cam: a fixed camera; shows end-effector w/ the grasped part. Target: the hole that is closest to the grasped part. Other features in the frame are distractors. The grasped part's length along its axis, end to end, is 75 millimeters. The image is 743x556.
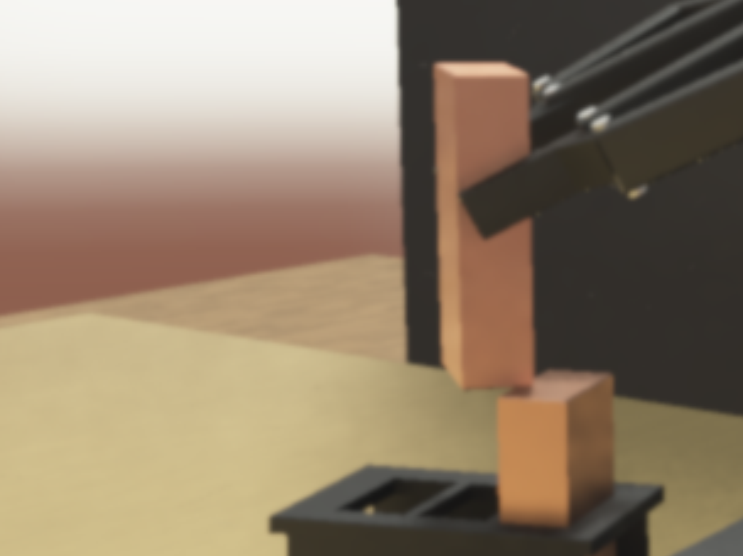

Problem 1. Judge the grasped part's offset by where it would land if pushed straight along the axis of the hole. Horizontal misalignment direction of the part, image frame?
right
